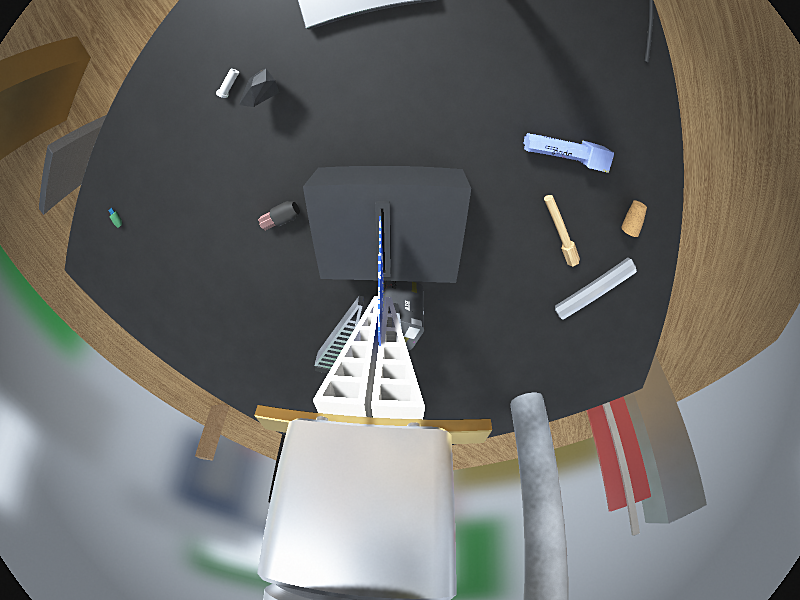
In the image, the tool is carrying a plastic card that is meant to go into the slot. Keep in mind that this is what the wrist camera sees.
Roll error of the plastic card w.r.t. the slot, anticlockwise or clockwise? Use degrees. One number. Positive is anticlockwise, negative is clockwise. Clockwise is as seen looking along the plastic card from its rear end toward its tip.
0

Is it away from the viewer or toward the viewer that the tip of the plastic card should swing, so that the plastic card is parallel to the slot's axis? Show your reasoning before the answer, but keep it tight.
If it were straight, the plastic card would be seen about 35° from end-on
It's seen about 39° from end-on
Its rear end leans 39 - 35 = 4° away from the viewer, so its tip points toward the viewer
Final answer: away

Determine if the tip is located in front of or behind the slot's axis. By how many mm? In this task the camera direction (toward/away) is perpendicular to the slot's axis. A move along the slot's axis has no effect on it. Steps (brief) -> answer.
Tip at (381, 249), slot at (383, 243)
Gap along the axis ≈ 11.3 mm
Pushed straight in, it lands at (382, 240)
Its miss has a component of 2.5 px toward the viewer
Scale that way ≈ 1.18 px/mm
Offset = 2.5 / 1.18 = 2.1 mm
Final answer: in front, 2.1 mm

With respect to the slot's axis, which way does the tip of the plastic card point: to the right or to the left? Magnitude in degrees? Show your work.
Tip at (381, 249)
50 mm back along its center line: (381, 306)
If it were straight, that would be at (374, 302)
The difference has a component of 7.9 px to the right
At about 1.82 px/mm, that's 7.9 / 1.82 = 4.3 mm
Its rear end leans asin(4.3 / 50) = 5° that way, so its tip points to the left
Final answer: left, 5°
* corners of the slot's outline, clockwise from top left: (381, 209), (383, 209), (385, 272), (383, 272)
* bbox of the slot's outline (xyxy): [381, 209, 385, 272]
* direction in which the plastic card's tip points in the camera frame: [-0.04, -0.75, 0.66]
